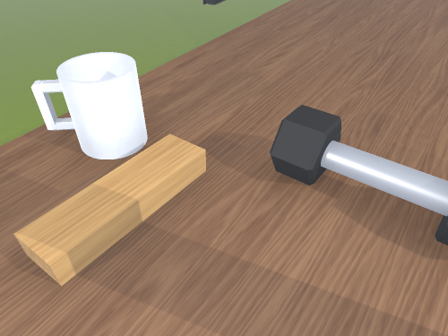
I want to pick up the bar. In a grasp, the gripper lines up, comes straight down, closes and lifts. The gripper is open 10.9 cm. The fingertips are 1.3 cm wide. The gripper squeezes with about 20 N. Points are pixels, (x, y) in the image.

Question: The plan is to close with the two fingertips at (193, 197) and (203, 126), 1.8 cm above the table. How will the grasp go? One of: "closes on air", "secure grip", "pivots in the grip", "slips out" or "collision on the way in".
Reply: slips out
